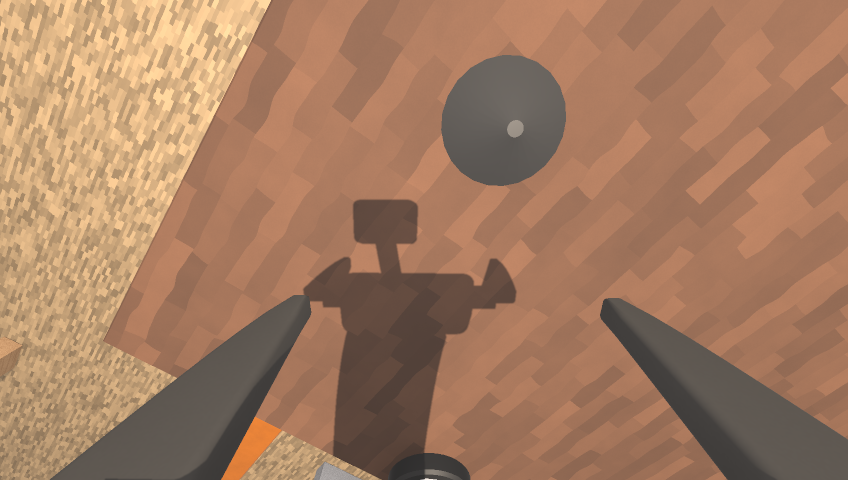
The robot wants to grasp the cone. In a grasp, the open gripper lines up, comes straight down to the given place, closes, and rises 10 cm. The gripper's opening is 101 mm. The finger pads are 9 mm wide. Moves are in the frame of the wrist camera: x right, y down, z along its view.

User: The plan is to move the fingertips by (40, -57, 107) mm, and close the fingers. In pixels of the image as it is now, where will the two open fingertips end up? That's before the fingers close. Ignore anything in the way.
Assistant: (424, 189) and (576, 190)

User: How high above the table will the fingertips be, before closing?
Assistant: 20 mm

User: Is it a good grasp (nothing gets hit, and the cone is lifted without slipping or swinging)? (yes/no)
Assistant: no

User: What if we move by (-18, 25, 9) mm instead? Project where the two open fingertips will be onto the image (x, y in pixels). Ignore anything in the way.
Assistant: (270, 366) and (541, 369)

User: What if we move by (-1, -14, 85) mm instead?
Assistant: (357, 254) and (525, 255)

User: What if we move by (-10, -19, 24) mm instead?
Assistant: (304, 248) and (546, 250)

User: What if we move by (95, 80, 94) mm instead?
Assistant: (511, 403) and (674, 405)
